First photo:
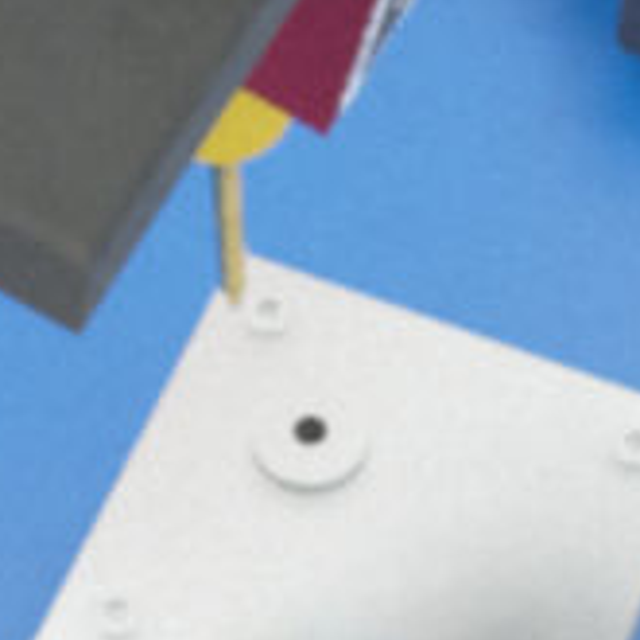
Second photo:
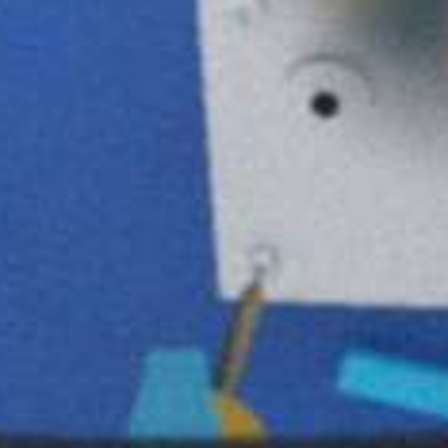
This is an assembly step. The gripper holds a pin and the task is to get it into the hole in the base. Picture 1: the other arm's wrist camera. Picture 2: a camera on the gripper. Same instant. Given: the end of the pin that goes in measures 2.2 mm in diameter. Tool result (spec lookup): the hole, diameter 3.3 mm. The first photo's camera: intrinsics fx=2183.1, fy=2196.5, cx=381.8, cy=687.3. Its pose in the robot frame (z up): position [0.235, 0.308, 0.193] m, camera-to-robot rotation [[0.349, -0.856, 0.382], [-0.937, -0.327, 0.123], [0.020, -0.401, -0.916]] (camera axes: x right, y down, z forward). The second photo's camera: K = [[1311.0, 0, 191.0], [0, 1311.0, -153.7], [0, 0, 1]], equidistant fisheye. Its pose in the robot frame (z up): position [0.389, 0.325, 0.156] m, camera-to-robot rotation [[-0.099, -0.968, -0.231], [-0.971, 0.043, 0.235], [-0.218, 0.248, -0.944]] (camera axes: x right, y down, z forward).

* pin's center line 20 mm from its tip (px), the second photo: x=216, y=403
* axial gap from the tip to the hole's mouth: 26 mm
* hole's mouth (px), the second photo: x=325, y=104
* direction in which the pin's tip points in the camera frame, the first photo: [-0.02, 0.40, 0.92]
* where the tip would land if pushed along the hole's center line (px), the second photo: x=298, y=154
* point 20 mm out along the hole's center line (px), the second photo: x=299, y=191
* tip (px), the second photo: x=258, y=277
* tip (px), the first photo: x=235, y=309
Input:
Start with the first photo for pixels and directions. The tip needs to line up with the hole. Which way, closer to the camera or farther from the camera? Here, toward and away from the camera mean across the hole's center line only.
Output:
farther
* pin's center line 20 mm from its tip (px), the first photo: x=223, y=146
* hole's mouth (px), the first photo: x=310, y=430
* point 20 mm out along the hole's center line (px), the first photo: x=307, y=303
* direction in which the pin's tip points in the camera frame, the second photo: [0.22, -0.25, 0.94]
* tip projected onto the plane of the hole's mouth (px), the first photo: x=247, y=475
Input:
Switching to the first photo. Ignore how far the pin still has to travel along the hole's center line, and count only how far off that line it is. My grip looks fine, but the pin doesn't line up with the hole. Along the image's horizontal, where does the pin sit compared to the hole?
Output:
To the left of it.
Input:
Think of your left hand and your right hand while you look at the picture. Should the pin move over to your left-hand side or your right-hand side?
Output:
It should move over to the right-hand side.
